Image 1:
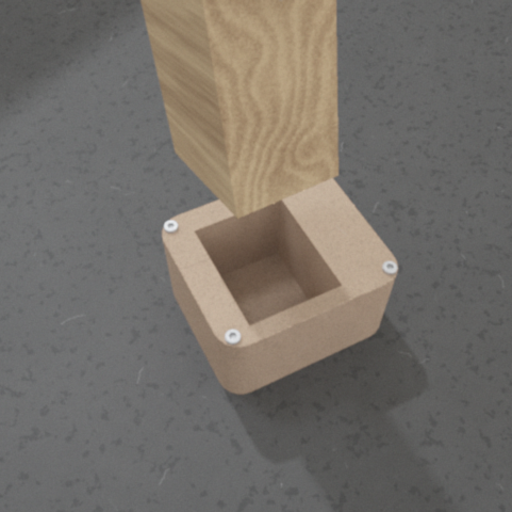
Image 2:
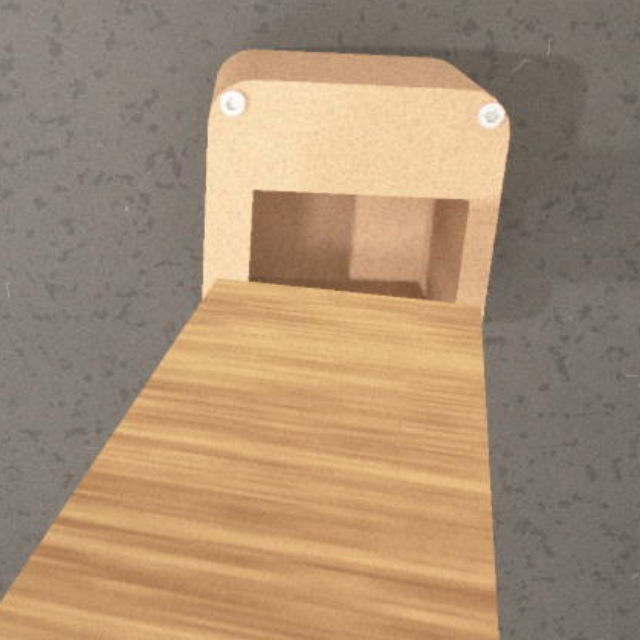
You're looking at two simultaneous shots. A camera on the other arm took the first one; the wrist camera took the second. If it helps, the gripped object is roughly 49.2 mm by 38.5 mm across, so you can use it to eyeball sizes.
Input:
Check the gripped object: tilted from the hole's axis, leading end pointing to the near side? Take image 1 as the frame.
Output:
yes
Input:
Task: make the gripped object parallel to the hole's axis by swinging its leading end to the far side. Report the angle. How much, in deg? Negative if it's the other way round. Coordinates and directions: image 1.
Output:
12.1
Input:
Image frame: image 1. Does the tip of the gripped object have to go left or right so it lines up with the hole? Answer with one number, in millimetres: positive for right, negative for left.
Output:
5.4
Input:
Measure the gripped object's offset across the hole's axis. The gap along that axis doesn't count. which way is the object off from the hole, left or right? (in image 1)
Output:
left
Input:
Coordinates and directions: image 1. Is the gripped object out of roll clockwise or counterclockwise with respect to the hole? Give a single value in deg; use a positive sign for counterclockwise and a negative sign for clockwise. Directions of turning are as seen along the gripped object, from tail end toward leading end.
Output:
2.7
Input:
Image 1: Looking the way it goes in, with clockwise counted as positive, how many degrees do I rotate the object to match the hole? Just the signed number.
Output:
+2.7
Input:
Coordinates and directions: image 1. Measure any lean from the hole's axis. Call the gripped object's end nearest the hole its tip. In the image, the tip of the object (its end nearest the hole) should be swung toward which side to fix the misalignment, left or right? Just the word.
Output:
left
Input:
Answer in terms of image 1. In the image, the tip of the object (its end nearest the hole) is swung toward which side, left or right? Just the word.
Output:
right
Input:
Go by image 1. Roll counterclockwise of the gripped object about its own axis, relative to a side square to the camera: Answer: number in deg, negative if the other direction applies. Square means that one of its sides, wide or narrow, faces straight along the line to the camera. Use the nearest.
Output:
25.0
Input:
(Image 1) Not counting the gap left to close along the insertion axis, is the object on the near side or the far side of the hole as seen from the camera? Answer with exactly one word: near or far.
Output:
far
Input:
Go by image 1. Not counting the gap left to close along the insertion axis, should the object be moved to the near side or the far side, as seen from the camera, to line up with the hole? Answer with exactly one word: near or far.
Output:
near
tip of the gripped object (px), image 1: (252, 164)
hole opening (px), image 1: (266, 257)
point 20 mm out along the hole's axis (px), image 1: (266, 225)
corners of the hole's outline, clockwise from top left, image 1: (193, 230), (280, 197), (342, 285), (249, 326)
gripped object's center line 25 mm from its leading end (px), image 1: (244, 97)
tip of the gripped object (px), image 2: (340, 381)
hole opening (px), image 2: (354, 273)
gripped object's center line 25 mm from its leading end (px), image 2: (320, 461)
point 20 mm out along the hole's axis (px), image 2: (365, 312)
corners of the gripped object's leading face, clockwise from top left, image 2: (217, 277), (480, 305), (463, 485), (219, 448)
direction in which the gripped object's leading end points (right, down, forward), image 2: [0.24, -0.29, 0.93]
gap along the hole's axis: 45.9 mm
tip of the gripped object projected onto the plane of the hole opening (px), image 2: (321, 279)
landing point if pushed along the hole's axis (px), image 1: (253, 245)
